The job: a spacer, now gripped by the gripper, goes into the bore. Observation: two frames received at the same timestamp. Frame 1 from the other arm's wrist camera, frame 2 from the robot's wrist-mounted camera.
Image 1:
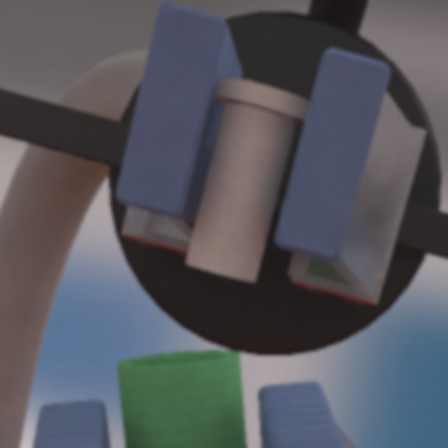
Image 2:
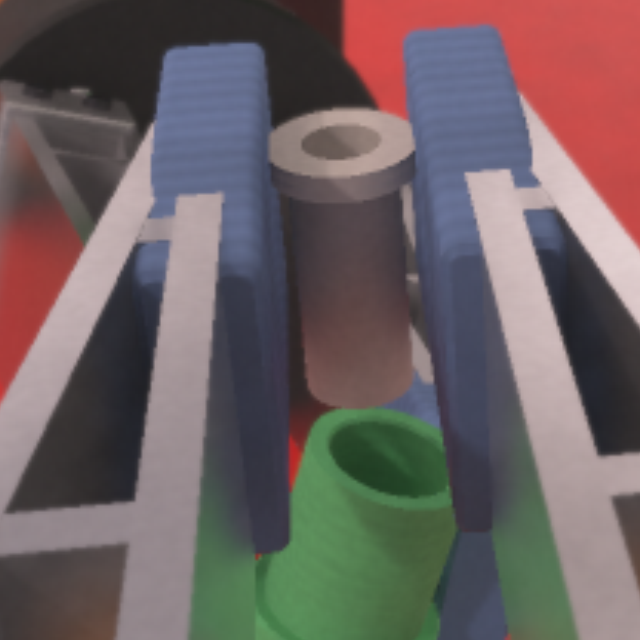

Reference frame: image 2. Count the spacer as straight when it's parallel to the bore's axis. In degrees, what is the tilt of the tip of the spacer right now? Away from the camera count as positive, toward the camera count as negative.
+5.9°
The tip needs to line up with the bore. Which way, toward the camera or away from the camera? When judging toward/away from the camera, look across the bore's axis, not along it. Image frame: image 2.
away
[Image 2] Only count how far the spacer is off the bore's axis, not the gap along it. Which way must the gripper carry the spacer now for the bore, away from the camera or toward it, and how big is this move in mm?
Away from the camera, 5.0 mm.
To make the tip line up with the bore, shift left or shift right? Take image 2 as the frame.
right
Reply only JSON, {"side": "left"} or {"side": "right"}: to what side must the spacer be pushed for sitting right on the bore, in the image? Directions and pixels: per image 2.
{"side": "right"}
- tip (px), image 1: (220, 272)
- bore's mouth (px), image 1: (178, 358)
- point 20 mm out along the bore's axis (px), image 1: (160, 171)
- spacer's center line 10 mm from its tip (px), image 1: (243, 183)
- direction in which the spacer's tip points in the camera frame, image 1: [-0.26, 0.94, 0.22]
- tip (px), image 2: (360, 378)
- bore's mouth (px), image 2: (392, 456)
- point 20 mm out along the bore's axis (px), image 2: (463, 240)
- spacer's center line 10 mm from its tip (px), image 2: (351, 263)
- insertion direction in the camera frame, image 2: [-0.29, 0.87, 0.39]
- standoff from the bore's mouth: 8.8 mm
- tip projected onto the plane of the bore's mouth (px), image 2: (330, 473)
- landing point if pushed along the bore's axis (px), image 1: (227, 351)
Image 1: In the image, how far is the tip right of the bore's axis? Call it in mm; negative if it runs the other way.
5.5
